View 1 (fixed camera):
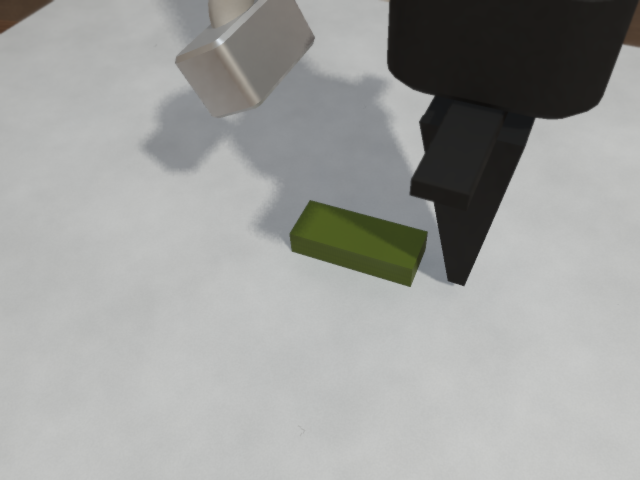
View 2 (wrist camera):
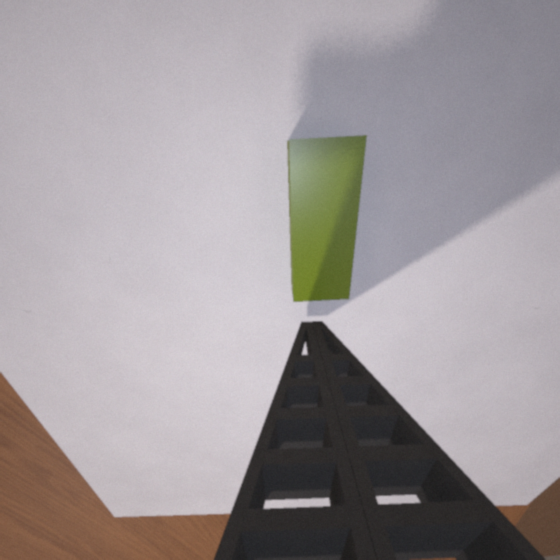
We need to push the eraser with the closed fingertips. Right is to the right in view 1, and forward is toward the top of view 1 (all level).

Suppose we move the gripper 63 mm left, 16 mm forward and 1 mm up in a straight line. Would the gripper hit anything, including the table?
Yes
